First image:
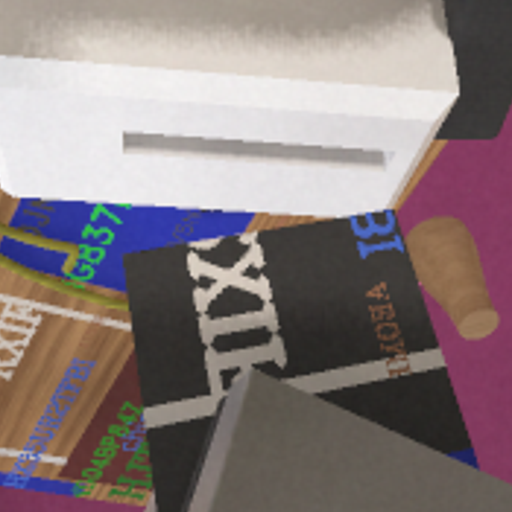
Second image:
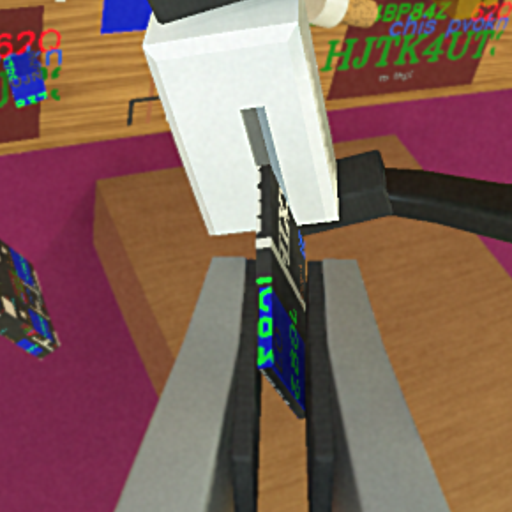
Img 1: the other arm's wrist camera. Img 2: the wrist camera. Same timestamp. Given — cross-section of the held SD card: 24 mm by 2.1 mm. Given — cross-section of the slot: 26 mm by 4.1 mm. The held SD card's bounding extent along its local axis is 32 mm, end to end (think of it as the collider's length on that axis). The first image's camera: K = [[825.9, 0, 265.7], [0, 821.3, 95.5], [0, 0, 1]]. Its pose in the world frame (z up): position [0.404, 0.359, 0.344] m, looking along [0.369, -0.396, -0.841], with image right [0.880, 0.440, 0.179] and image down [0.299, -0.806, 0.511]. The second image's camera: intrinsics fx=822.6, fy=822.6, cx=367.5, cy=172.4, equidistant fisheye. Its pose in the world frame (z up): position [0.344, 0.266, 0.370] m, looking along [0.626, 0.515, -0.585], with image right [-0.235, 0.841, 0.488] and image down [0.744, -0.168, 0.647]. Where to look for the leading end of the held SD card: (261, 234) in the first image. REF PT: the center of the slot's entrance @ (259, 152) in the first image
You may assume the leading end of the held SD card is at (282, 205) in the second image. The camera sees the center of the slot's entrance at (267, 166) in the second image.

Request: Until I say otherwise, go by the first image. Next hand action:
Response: Swing the held SD card's tail end 13 degrees left and 2 degrees towards the camera, pivoting on its leading end. Twist it 3 degrees clockwise, as seen from its tail end. Move the held SD card 2.7 mm away from the camera. Then push it straight in.
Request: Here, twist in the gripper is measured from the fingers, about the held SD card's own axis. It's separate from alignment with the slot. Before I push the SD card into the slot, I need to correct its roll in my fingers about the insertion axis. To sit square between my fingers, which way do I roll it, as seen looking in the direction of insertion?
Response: Clockwise
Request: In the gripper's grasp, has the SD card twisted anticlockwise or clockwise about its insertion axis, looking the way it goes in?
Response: Anticlockwise
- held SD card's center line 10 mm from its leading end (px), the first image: (287, 347)
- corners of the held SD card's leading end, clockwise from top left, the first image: (121, 253), (393, 207), (388, 217), (122, 262)
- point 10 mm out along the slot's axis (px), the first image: (258, 248)
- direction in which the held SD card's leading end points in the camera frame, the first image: [-0.22, -0.83, 0.52]
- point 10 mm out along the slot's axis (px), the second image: (265, 208)
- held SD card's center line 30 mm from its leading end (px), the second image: (286, 382)
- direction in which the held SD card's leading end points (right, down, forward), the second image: [-0.07, -0.83, 0.56]
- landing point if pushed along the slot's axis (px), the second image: (283, 164)
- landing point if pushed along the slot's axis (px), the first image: (261, 138)
